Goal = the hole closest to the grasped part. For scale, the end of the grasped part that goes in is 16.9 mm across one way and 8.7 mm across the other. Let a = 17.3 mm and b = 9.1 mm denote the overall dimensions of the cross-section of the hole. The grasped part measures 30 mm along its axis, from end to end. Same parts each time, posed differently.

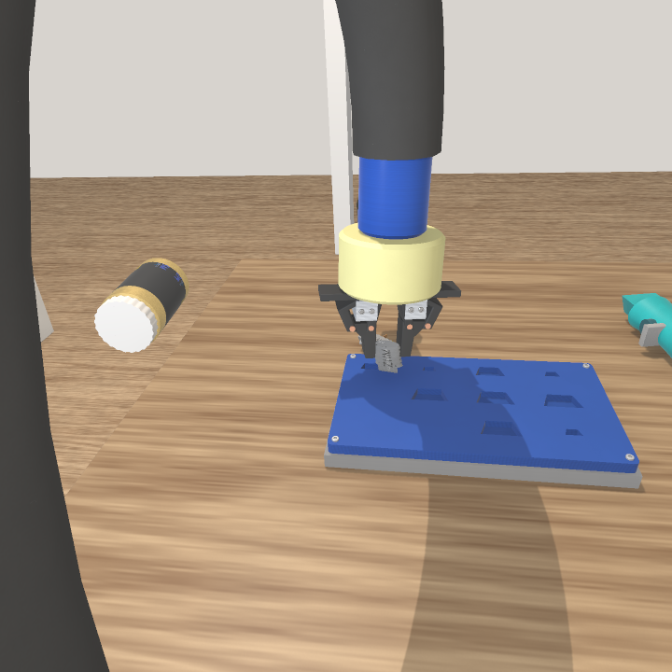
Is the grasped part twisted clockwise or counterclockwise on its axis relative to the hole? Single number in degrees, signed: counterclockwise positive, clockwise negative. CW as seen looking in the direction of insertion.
-13
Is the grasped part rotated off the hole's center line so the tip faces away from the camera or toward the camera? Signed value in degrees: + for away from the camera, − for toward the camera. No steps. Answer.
14
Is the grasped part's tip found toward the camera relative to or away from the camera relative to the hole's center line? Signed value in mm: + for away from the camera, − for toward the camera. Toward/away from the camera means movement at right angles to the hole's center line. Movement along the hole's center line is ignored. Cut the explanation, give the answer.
-5.2
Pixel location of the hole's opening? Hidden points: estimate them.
(370, 366)

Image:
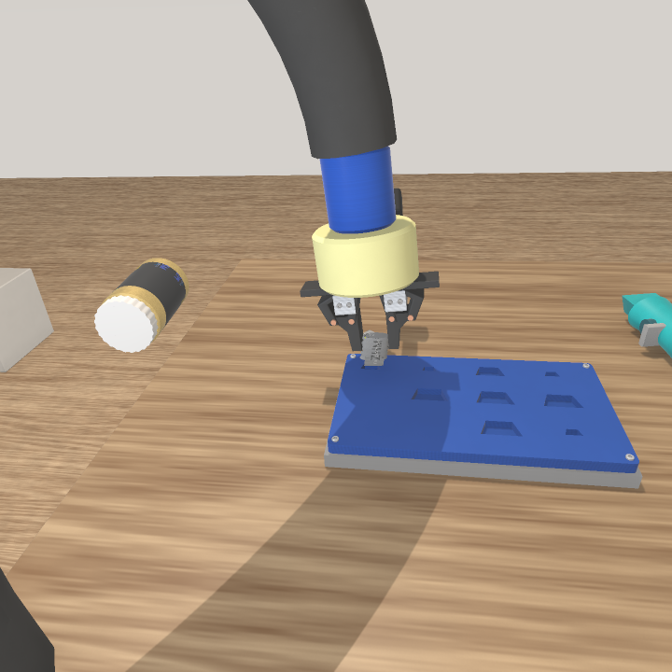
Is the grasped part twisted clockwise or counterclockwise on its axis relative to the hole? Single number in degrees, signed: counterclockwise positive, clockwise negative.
14
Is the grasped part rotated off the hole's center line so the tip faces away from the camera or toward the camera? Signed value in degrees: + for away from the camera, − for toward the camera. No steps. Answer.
7
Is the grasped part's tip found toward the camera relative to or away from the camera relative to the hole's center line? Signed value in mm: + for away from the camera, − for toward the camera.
0.3
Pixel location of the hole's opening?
(370, 366)

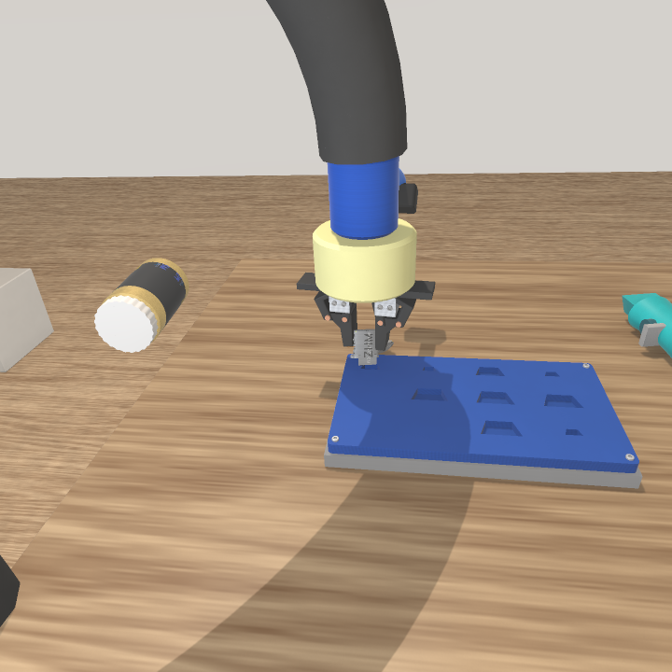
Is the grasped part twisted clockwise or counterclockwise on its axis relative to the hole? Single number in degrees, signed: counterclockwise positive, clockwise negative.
23
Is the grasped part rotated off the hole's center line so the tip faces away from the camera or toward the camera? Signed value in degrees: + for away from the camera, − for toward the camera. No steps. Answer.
-21
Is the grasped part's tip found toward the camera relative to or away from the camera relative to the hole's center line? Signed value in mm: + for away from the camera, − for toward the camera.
0.5
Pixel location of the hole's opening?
(370, 366)

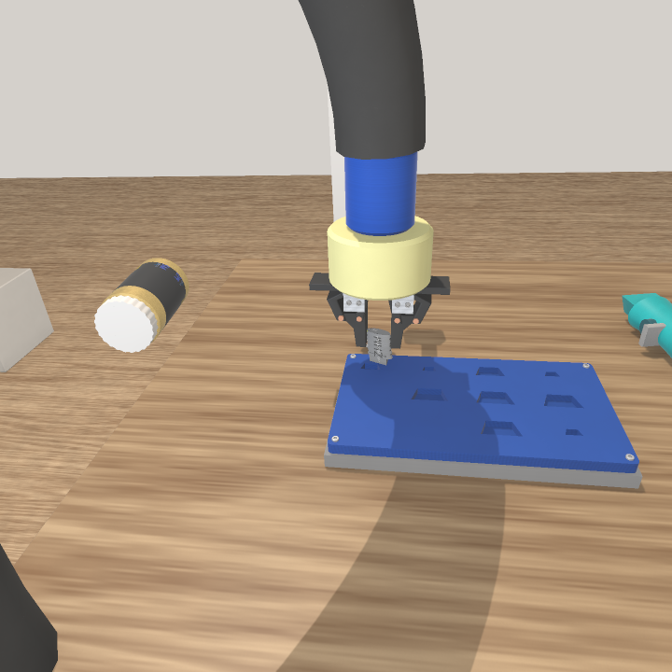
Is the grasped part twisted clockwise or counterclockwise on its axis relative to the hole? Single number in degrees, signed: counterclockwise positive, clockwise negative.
-24
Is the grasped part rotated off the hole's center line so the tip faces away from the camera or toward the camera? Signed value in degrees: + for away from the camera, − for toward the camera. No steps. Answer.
2
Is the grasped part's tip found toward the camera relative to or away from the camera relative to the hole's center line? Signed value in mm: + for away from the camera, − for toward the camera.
2.5
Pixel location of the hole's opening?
(370, 366)

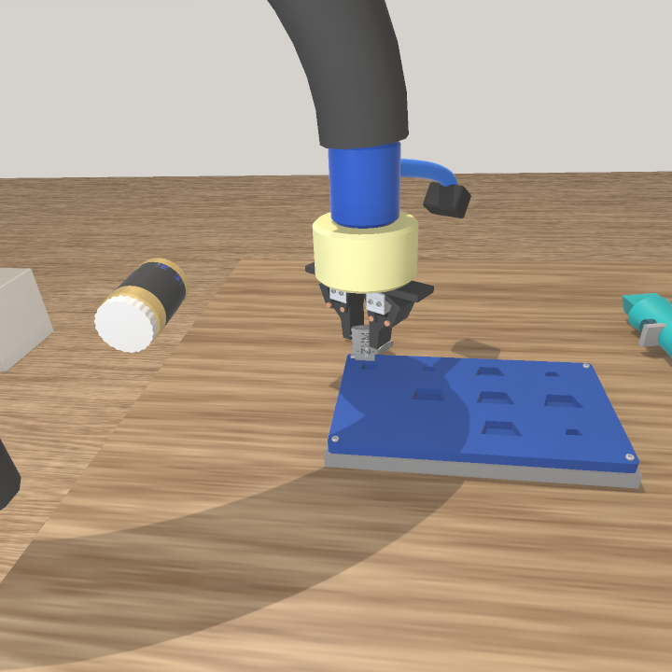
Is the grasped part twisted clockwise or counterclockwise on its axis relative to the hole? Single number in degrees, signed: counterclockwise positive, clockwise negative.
0
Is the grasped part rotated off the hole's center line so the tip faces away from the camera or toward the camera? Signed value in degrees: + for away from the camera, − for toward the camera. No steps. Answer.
0
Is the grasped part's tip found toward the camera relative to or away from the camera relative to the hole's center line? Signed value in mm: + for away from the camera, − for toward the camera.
-0.3
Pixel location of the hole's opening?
(370, 366)

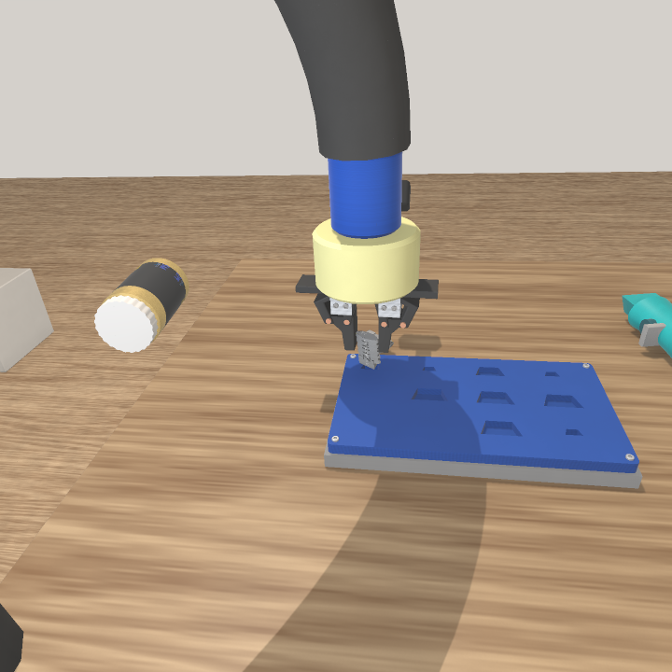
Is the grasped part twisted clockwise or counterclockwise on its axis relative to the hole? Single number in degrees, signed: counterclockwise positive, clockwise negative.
-34
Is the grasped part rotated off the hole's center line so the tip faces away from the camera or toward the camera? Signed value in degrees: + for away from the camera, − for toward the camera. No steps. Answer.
5
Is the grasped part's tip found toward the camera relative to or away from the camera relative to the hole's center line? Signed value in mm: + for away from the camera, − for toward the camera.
-4.7
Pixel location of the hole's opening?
(370, 366)
